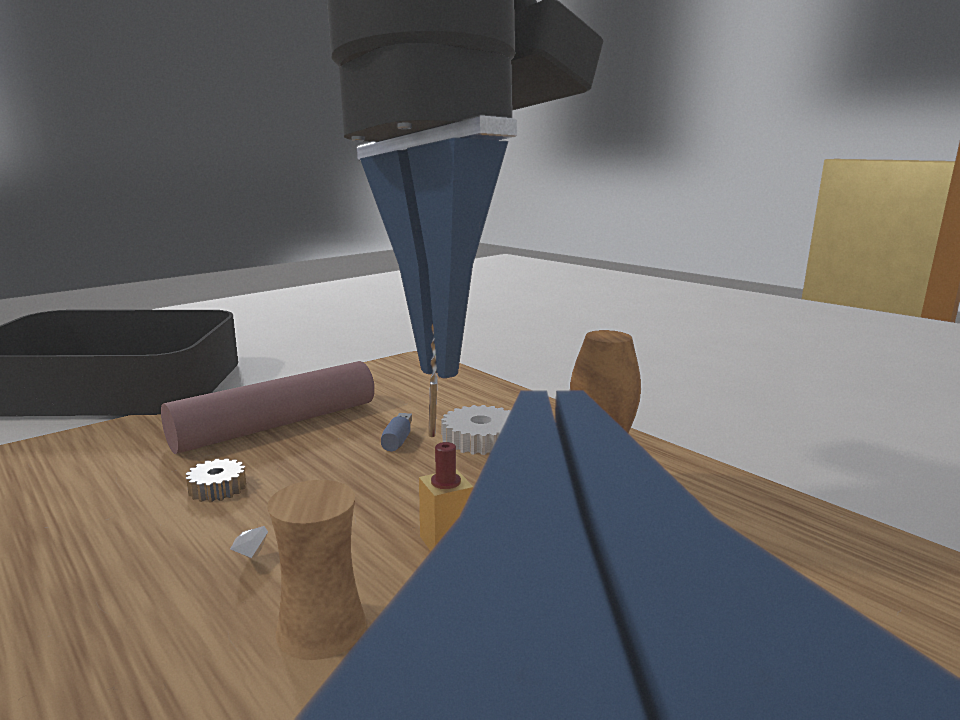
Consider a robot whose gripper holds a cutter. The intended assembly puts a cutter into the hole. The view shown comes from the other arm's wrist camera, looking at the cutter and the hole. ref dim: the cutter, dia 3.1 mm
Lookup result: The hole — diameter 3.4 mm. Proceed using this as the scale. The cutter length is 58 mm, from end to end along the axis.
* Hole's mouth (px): (445, 446)
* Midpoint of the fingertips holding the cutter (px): (439, 374)
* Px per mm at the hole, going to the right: 2.4
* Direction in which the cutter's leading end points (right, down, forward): [-0.06, 0.91, 0.42]
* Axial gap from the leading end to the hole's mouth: 0.2 cm
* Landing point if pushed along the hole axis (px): (432, 440)
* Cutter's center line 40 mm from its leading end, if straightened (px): (430, 346)

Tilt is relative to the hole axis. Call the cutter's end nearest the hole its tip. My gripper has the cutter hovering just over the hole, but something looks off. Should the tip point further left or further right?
Further right.

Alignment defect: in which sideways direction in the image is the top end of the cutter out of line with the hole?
Right

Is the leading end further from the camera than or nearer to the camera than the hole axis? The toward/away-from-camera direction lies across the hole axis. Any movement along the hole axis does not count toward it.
Further

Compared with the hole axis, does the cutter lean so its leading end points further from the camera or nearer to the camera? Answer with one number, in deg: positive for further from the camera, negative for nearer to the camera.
7

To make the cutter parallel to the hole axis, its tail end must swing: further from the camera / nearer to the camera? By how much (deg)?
Further, 7°
